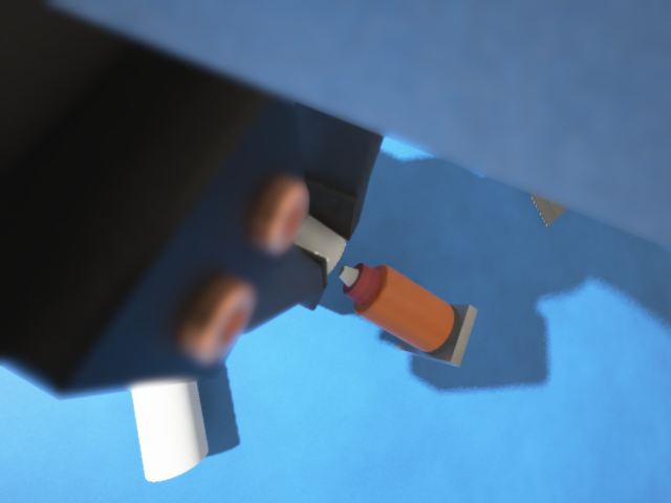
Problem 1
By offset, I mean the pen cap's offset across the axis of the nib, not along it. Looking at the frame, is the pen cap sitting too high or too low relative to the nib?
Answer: Too high

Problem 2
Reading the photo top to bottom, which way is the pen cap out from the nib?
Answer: Toward the top

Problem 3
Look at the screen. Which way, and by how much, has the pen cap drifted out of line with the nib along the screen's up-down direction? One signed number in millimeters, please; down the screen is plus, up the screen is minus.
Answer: -1.5 mm

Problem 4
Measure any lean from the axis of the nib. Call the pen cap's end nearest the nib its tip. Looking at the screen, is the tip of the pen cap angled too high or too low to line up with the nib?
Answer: Too low
